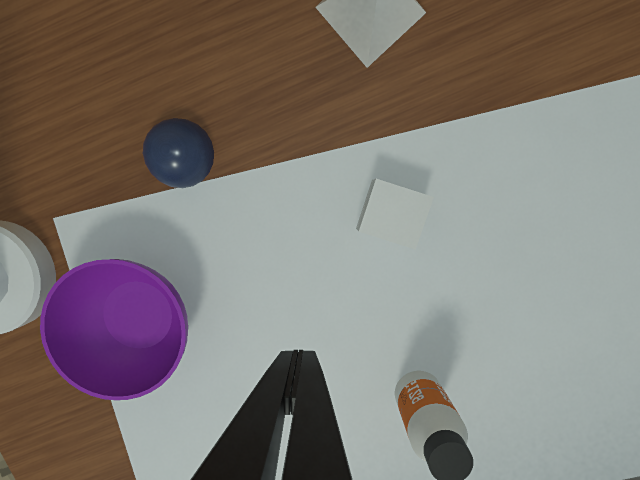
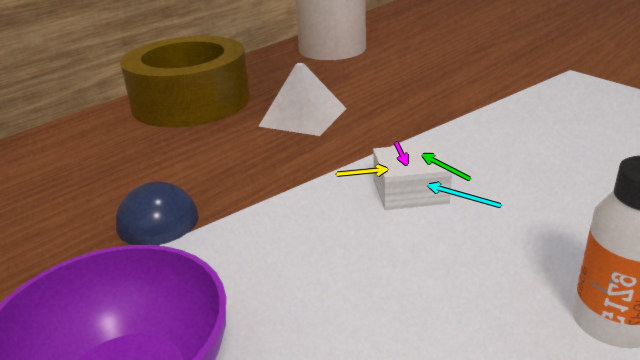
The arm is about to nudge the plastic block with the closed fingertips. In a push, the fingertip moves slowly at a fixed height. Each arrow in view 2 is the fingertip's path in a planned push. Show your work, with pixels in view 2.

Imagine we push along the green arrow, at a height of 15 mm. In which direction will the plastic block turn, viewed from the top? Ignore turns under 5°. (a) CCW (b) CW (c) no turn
Center of mass: (410, 175)
Path: (468, 178) to (424, 155)
Looking along the push, its line passes 24 mm right of the center of mass.
Pushing on the right turns it counterclockwise.
Answer: a
